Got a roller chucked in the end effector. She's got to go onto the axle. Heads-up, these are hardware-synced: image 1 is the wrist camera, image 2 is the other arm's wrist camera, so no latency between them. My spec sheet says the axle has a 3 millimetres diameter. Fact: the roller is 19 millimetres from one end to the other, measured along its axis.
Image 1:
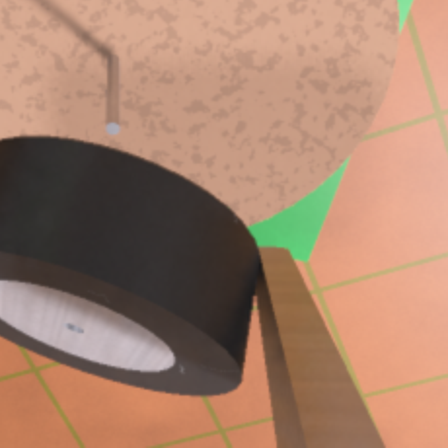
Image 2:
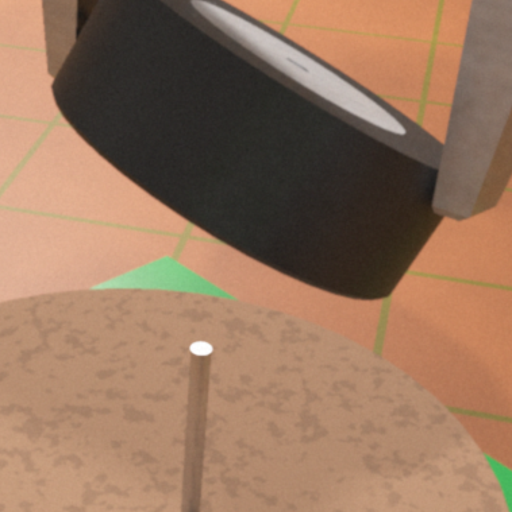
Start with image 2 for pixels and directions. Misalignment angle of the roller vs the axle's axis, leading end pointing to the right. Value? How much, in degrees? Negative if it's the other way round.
-28

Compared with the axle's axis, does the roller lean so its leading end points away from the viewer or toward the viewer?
Toward

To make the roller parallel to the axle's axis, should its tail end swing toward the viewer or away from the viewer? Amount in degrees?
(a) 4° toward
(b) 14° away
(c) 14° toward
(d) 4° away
c
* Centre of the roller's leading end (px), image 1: [106, 217]
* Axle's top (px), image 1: [112, 128]
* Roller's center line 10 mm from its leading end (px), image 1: [90, 272]
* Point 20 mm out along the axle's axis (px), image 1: [112, 189]
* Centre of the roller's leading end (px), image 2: [221, 186]
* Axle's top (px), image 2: [201, 348]
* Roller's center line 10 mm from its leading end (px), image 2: [261, 124]
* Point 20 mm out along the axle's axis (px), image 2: [209, 229]
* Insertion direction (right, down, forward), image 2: [-0.04, 0.86, 0.51]
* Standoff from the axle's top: 26.6 mm
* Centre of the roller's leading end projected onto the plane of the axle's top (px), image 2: [210, 347]
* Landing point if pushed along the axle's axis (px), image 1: [108, 132]

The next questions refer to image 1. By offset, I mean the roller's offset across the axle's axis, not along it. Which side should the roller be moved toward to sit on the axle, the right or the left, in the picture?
right
